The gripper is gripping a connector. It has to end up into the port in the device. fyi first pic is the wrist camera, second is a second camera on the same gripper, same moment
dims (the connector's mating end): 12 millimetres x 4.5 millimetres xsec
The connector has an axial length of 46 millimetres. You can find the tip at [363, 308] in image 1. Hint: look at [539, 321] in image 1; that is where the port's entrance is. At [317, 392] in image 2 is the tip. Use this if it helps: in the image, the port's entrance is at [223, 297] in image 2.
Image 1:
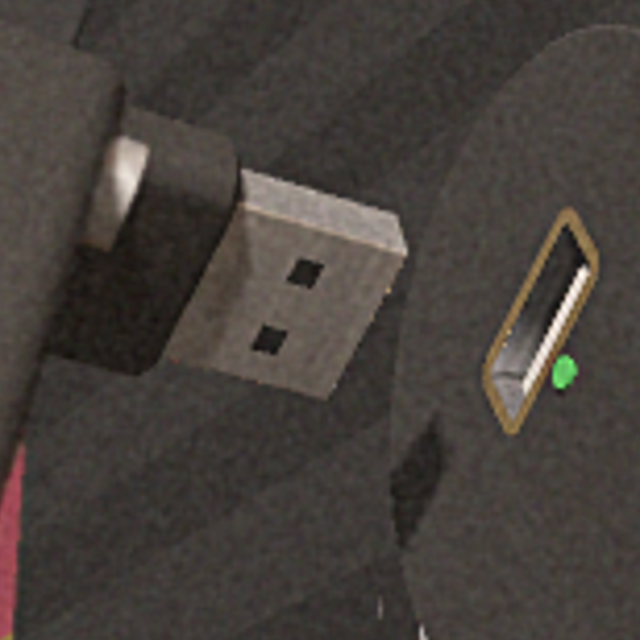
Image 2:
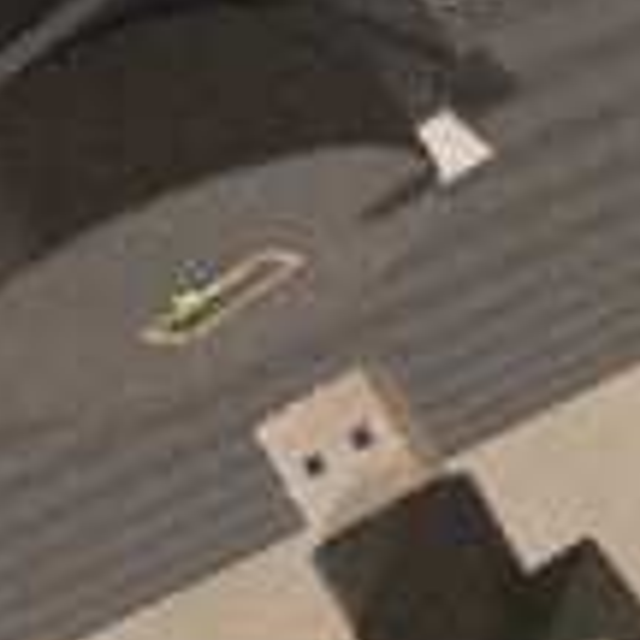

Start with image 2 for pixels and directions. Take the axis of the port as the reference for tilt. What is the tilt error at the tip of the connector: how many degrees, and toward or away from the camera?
7° toward the camera
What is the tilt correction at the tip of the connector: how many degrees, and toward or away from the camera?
7° away from the camera
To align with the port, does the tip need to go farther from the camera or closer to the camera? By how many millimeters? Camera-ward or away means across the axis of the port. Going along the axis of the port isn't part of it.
0.4 mm closer
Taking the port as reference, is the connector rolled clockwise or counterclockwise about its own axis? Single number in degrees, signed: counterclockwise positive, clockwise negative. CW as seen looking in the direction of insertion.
0
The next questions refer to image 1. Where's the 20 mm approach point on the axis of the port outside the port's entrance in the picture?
[256, 274]
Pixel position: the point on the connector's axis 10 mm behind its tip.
[219, 267]
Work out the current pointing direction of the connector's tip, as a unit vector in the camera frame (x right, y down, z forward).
[0.87, 0.32, 0.38]
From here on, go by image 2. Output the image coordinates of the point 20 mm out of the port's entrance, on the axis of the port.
[338, 491]
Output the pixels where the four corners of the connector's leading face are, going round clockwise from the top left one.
[251, 427], [359, 362], [383, 358], [277, 421]
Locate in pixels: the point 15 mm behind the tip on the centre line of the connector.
[403, 539]
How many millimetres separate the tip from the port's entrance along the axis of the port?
11.2 mm
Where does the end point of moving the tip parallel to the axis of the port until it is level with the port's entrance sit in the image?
[253, 284]
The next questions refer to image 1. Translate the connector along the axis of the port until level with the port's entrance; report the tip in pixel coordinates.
[518, 334]
